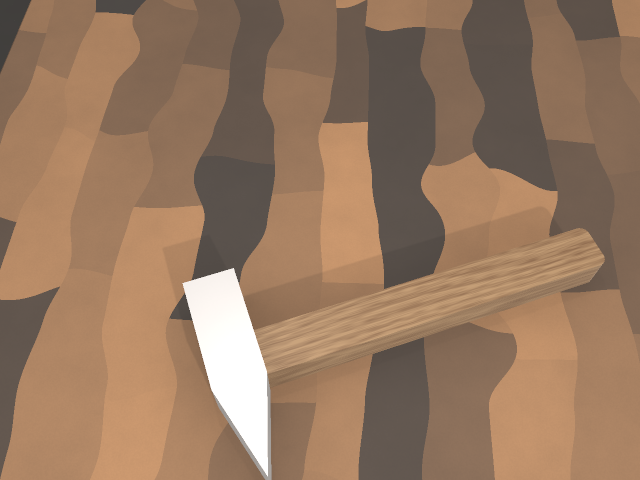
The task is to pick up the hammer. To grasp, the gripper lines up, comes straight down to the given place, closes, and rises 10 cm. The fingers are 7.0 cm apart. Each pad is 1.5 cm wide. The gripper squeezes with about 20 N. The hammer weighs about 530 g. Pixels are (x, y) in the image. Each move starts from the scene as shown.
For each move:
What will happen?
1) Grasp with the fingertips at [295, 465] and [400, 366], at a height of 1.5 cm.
The fingers miss it, and close on air.
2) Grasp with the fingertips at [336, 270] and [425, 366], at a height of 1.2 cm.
It swings in the fingers, since they grip too far from its center of mass.
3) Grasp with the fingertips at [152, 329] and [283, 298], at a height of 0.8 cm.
It's held firmly, and lifts cleanly.
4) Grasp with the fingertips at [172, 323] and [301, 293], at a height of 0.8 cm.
It's held firmly, and lifts cleanly.
